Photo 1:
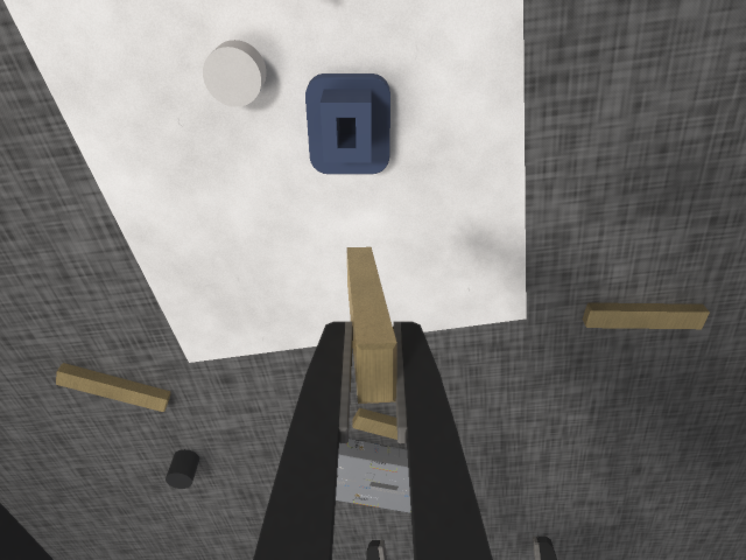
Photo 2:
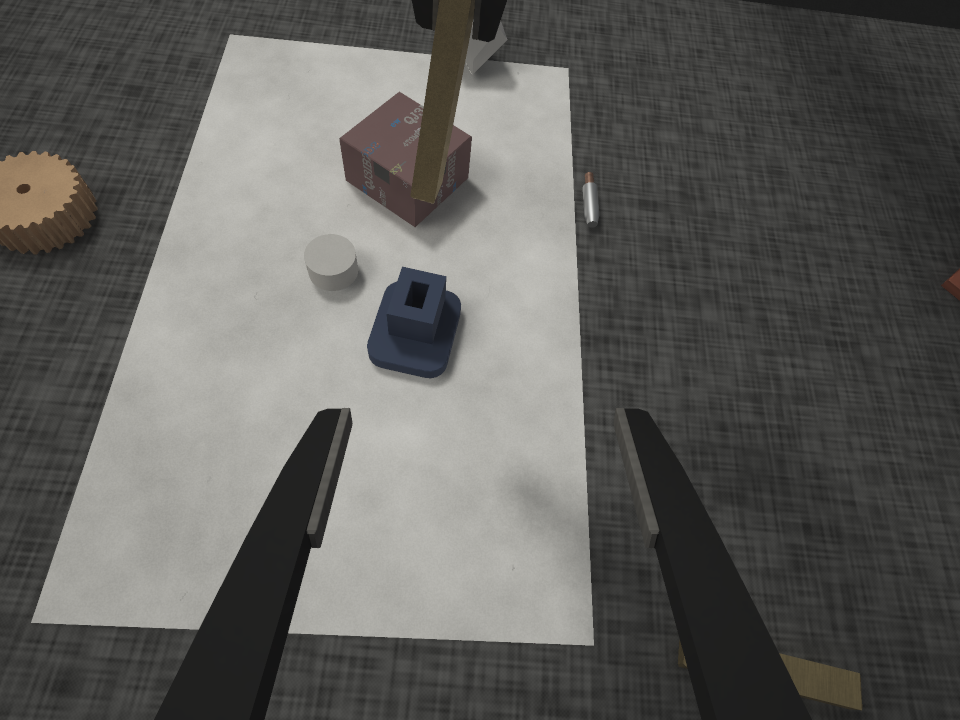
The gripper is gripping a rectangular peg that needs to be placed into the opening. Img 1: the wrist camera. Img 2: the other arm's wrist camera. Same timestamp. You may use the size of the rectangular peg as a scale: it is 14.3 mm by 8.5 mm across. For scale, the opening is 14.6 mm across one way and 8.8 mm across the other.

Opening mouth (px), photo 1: [346, 133]
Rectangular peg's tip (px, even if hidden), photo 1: [359, 266]
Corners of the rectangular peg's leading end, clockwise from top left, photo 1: [349, 249], [368, 248], [369, 282], [350, 283]
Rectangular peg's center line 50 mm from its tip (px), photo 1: [368, 324]
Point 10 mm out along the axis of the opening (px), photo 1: [345, 141]
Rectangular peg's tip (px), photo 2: [426, 191]
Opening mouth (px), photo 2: [417, 294]
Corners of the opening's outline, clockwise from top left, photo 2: [412, 280], [429, 284], [422, 308], [404, 304]
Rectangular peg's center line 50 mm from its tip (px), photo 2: [450, 48]
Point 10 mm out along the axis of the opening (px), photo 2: [417, 283]
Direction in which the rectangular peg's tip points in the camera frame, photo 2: [-0.21, 0.66, 0.72]
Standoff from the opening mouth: 91.5 mm
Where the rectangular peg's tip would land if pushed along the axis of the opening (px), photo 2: [425, 321]
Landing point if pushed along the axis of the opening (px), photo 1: [363, 161]
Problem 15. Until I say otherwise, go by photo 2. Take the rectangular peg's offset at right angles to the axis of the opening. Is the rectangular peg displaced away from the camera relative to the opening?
No
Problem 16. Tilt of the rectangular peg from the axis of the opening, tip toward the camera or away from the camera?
Toward
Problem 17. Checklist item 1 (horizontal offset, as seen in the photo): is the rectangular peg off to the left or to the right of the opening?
Right
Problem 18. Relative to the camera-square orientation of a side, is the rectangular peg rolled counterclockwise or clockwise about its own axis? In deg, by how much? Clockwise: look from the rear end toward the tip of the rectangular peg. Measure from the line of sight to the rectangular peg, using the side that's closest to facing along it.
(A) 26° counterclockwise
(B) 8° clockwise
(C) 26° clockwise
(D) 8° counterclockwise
B
